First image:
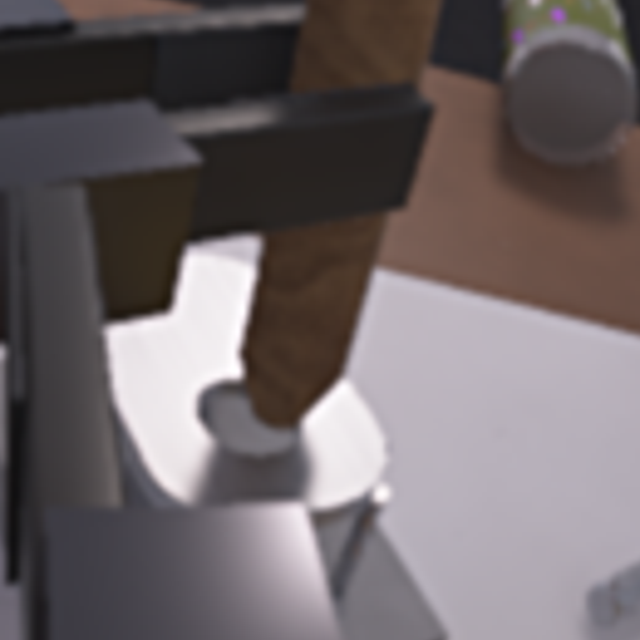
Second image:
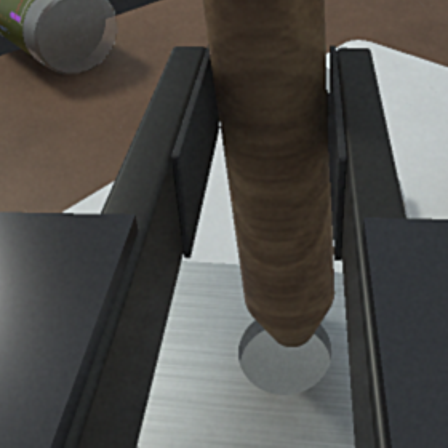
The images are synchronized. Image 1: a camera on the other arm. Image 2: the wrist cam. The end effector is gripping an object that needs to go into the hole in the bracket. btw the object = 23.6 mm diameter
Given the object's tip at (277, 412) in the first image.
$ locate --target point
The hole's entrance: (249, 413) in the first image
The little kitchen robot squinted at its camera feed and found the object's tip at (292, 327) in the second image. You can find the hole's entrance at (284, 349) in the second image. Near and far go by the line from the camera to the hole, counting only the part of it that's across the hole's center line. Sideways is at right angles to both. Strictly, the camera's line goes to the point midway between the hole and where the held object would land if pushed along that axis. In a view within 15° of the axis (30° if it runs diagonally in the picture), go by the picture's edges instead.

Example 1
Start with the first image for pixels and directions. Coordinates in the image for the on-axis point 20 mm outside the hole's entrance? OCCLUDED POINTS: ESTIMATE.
(268, 343)
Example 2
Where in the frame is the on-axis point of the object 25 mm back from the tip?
(301, 319)
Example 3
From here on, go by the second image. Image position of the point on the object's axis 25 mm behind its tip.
(286, 261)
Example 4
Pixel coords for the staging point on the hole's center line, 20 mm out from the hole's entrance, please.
(283, 297)
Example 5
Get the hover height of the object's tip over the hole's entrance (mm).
0.4 mm
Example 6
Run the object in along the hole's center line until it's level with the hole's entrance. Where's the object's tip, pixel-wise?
(292, 328)
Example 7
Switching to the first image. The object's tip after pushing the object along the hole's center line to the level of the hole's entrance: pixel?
(277, 413)
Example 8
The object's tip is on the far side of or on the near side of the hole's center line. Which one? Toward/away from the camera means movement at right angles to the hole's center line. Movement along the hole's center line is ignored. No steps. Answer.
Far side
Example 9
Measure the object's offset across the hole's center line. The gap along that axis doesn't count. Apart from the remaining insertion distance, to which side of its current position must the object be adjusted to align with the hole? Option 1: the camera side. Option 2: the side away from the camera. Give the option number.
1
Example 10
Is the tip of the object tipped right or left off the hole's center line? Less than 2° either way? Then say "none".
none
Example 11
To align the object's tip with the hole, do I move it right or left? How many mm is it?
Left, 6.0 mm
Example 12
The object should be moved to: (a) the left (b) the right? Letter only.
a
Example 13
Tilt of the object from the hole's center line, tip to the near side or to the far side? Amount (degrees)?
Near side, 2.1°
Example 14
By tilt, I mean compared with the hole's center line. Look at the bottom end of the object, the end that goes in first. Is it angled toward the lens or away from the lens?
toward
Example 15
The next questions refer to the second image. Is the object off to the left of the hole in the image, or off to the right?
It's off to the right.
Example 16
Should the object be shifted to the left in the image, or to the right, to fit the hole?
It should be shifted to the left.
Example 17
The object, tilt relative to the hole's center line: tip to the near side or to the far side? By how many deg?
Near side, 0.5°
